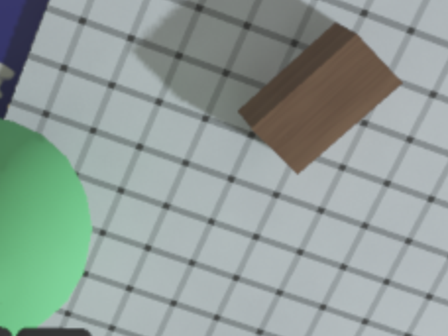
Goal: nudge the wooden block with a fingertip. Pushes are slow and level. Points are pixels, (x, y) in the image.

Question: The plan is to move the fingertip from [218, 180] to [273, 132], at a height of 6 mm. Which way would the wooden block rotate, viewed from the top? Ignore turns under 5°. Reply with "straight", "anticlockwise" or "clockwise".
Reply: straight
